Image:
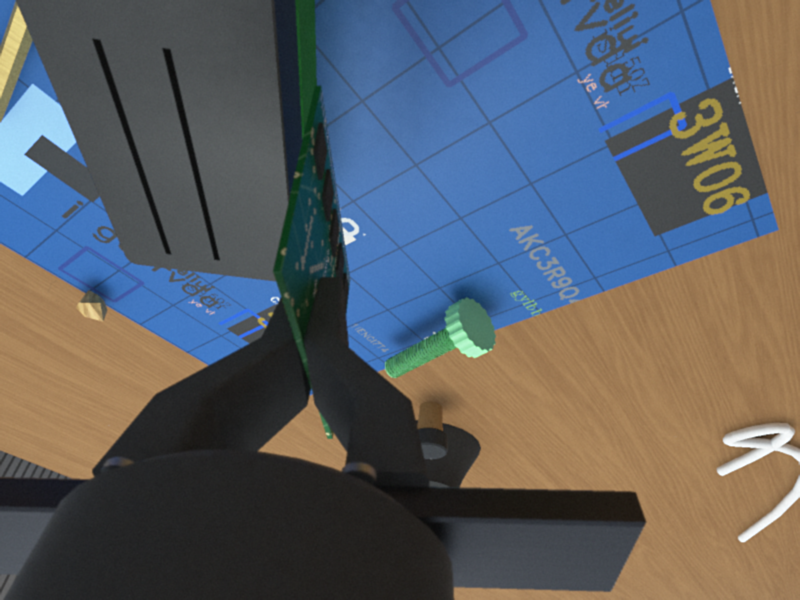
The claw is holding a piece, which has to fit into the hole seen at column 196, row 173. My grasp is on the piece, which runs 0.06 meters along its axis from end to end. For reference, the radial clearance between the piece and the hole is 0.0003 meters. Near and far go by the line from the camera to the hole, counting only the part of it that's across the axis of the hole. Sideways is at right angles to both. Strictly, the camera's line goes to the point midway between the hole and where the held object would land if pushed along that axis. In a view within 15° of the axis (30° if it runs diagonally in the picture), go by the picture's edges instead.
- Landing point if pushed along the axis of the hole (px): (337, 195)
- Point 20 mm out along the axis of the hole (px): (173, 217)
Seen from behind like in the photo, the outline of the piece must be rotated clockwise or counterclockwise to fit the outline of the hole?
clockwise
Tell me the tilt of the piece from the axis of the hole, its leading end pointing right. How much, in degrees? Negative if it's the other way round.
-4
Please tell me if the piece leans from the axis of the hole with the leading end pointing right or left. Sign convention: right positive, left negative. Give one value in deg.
-4
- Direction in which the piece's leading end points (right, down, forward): [0.03, -0.80, 0.60]
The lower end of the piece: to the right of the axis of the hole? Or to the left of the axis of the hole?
Right
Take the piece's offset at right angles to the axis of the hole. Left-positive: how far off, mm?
-40.4 mm
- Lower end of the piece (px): (336, 199)
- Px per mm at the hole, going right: 3.6
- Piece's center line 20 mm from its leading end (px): (328, 248)
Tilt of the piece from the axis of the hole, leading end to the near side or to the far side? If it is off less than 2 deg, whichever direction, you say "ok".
ok
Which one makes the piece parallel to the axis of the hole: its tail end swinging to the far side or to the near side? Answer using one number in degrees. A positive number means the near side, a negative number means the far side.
1
